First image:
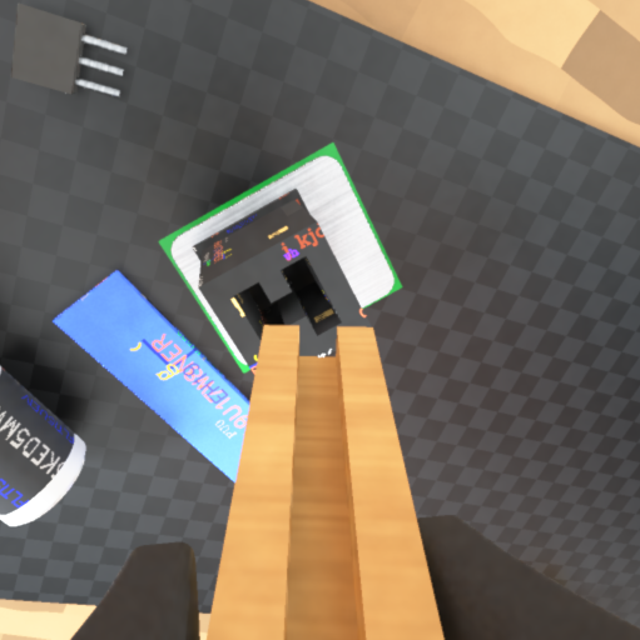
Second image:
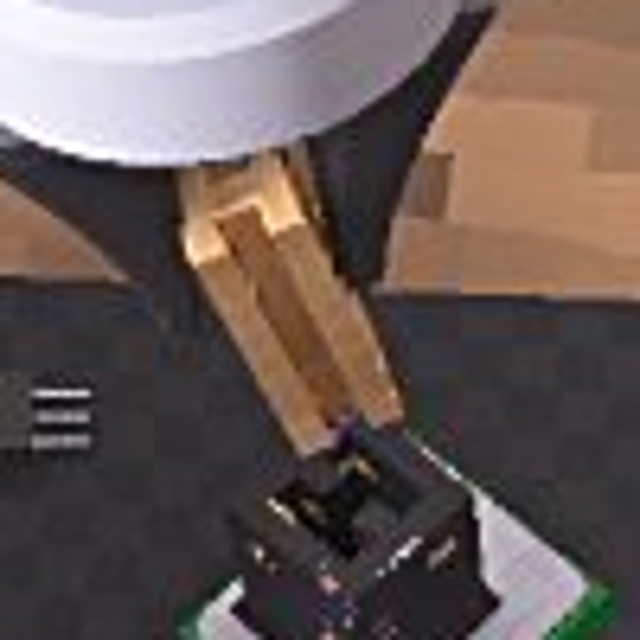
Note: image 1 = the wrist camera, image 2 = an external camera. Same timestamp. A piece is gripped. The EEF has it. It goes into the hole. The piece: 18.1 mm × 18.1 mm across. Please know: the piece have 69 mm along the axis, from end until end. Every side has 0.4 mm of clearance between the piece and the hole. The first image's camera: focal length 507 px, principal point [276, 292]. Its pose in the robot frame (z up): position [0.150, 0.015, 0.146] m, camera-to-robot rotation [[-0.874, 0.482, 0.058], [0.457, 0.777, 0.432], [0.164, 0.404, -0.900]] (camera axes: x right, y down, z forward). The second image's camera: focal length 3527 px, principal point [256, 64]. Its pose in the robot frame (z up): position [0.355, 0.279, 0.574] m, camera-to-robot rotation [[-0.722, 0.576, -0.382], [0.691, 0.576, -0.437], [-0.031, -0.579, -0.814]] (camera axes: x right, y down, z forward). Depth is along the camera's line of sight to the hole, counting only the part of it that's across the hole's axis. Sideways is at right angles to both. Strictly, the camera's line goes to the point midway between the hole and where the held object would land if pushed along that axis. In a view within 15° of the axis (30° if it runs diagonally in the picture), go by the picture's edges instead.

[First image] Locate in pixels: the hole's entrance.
[288, 309]
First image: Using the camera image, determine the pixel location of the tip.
[317, 369]
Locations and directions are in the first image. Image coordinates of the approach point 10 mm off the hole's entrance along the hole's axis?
[295, 326]
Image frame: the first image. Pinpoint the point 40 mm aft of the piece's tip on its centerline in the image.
[320, 581]
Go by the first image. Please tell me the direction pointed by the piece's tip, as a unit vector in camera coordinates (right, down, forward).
[0.06, -0.41, 0.91]
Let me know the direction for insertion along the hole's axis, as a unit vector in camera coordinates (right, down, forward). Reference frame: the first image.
[-0.11, -0.32, 0.94]
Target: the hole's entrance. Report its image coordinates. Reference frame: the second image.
[349, 496]
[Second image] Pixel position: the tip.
[337, 391]
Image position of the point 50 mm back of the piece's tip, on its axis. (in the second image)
[262, 250]
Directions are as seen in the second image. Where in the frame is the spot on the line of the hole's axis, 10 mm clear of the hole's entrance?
[344, 464]
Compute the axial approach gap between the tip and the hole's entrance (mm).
30.9 mm
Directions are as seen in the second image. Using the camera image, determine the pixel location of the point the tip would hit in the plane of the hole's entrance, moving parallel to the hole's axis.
[353, 494]
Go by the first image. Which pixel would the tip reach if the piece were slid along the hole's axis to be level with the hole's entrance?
[292, 308]
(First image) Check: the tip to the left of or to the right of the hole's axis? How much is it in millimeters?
Right, 0.8 mm
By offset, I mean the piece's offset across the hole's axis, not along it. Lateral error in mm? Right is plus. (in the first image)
0.8 mm
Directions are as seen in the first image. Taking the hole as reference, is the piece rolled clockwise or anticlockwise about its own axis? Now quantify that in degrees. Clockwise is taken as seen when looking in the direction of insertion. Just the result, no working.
Clockwise, 28°
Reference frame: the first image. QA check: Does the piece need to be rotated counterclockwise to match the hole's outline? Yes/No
Yes
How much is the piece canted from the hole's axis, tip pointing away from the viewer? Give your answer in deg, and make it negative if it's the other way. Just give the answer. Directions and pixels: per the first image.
-2
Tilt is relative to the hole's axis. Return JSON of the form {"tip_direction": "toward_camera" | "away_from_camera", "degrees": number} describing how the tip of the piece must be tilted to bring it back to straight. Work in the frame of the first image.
{"tip_direction": "away_from_camera", "degrees": 2}
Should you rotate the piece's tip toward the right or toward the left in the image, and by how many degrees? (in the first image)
Toward the left, 12°
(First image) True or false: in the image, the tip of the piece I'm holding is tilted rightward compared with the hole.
True
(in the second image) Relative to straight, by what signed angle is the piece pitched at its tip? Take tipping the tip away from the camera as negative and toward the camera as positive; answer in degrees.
-7°
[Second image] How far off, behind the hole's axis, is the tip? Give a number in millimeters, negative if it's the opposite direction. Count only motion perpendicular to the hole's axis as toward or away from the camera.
0.3
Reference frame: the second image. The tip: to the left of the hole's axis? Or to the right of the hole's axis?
Right
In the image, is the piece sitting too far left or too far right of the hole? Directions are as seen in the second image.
Right
